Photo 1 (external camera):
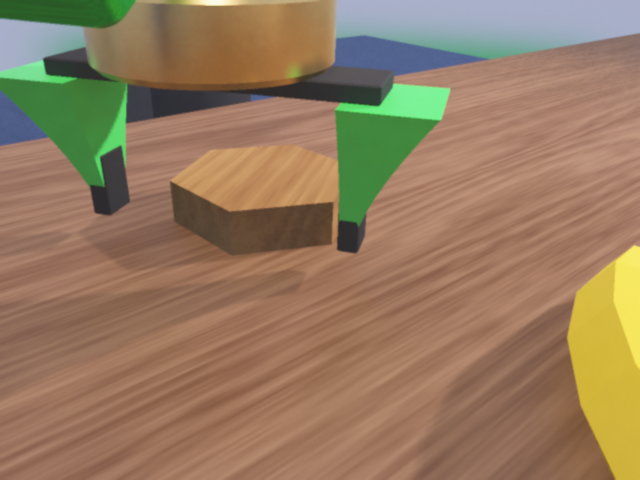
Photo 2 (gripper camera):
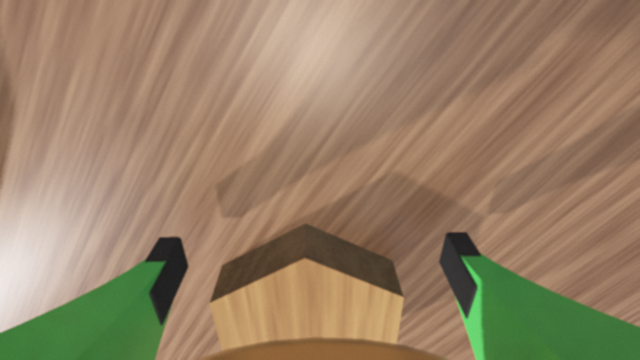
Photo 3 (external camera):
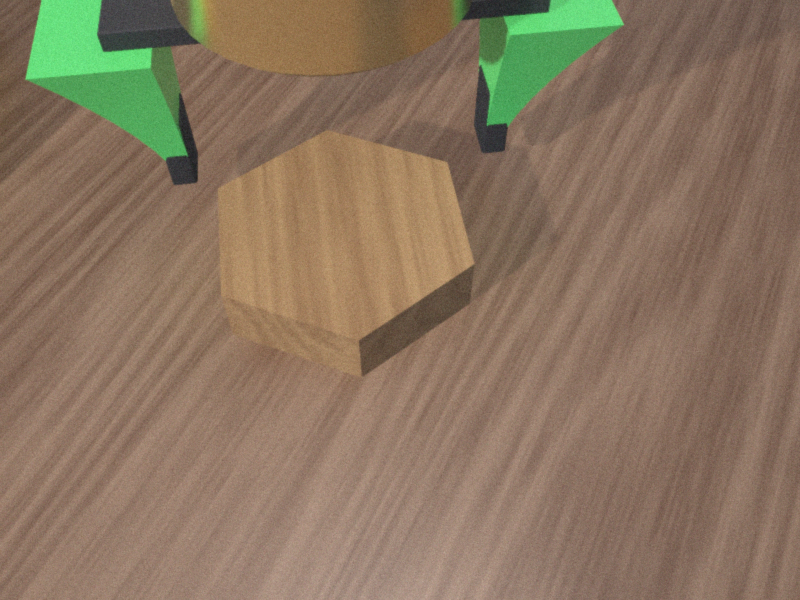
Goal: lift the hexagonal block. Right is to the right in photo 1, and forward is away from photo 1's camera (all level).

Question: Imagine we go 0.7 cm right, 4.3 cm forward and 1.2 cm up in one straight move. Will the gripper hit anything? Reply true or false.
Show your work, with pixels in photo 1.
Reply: Path of the gripper's tip: (226, 224) to (256, 154)
Height above the table: 1.1 cm to 2.4 cm
Nothing is in the way.
Answer: false
